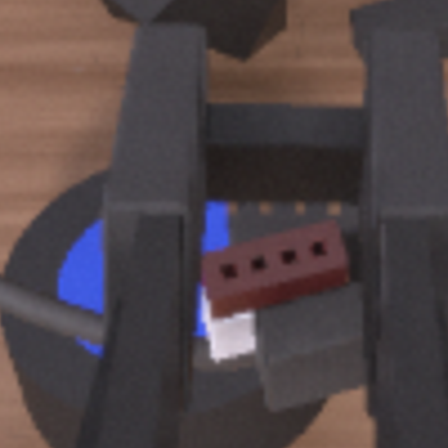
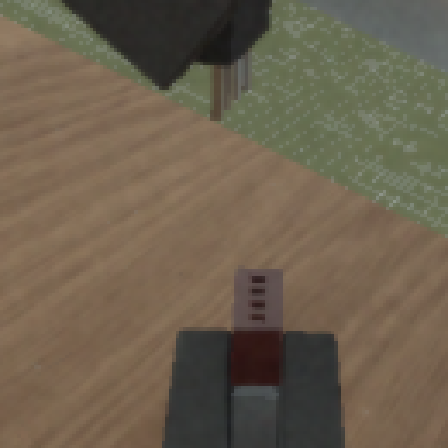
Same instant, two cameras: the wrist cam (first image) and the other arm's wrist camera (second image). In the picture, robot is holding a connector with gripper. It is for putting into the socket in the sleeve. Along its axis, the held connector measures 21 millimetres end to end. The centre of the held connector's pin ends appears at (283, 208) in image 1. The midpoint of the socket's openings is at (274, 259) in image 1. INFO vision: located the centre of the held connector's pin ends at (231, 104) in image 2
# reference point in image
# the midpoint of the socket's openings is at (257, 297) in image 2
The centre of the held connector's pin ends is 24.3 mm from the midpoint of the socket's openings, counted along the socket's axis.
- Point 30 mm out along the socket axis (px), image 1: (275, 155)
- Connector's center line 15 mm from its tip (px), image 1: (284, 150)
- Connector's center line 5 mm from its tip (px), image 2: (232, 61)
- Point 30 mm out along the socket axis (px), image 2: (264, 56)
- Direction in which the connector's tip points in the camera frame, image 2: [-0.05, 0.89, 0.45]
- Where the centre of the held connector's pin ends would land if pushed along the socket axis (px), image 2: (228, 296)
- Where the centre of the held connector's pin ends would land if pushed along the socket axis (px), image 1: (281, 287)
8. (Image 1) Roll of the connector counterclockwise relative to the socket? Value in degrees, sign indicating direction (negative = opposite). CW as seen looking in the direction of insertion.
-16.0
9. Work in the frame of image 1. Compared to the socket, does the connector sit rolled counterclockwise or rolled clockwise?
Clockwise
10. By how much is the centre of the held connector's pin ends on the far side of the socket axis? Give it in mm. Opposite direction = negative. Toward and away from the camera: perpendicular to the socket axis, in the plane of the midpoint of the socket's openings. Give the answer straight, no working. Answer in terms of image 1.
-3.4
